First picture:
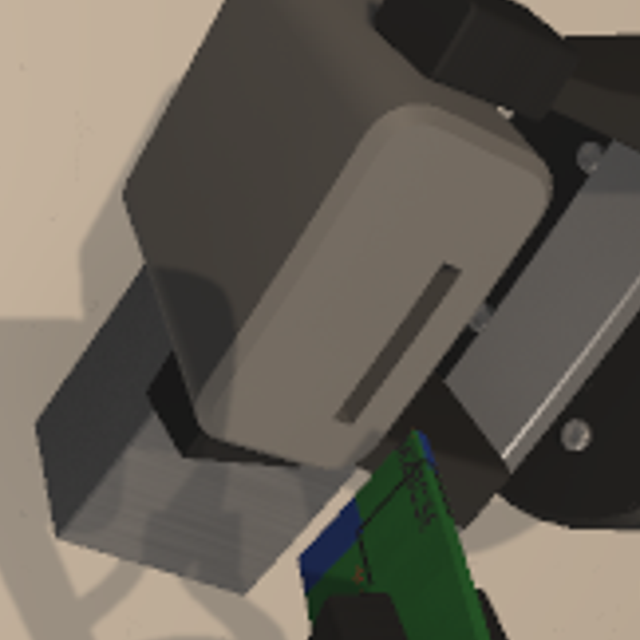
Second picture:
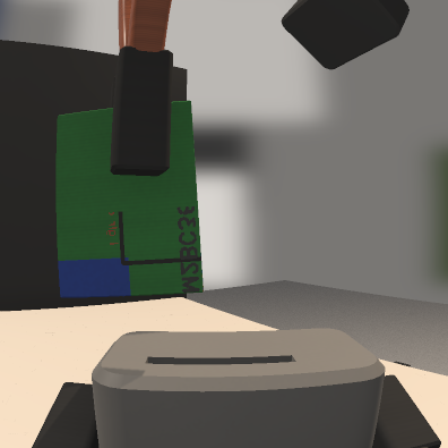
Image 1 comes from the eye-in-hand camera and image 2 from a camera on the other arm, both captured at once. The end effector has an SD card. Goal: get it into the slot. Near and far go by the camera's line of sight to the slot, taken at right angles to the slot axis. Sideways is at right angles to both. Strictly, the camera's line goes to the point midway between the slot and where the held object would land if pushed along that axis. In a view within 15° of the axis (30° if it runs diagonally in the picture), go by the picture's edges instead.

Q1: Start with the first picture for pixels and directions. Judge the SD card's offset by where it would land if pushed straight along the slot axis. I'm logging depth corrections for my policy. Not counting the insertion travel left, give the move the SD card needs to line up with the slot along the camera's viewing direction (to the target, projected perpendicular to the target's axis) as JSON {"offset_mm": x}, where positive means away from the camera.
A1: {"offset_mm": -8.8}
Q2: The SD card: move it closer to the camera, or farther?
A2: Closer
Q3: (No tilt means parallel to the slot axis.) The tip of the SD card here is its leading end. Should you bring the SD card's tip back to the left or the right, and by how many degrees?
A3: The left, 5.8°
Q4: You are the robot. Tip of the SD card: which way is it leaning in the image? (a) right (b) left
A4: a
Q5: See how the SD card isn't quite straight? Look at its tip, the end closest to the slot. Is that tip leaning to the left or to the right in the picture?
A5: Right
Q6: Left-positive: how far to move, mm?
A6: -12.0 mm
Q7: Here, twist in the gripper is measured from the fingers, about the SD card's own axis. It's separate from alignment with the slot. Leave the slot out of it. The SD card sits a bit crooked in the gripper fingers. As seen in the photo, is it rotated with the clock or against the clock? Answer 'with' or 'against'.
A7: with
